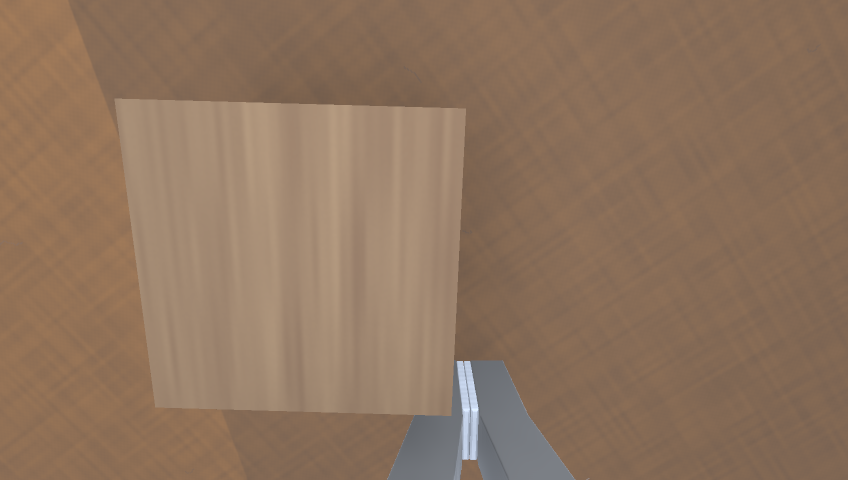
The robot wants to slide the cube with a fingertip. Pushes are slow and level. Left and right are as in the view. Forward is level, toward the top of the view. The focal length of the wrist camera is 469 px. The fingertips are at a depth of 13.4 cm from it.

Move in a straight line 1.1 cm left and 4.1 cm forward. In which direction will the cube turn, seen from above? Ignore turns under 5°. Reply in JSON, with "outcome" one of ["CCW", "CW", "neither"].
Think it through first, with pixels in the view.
The push goes from [462, 382] to [422, 244].
In the view, it goes mostly up.
The center of mass is at [329, 232]. Projected to the push's height, it's at [341, 219].
The push's line passes right of the center of mass.
Pushing up, right of the center of mass, turns it counterclockwise.
Answer: {"outcome": "CCW"}
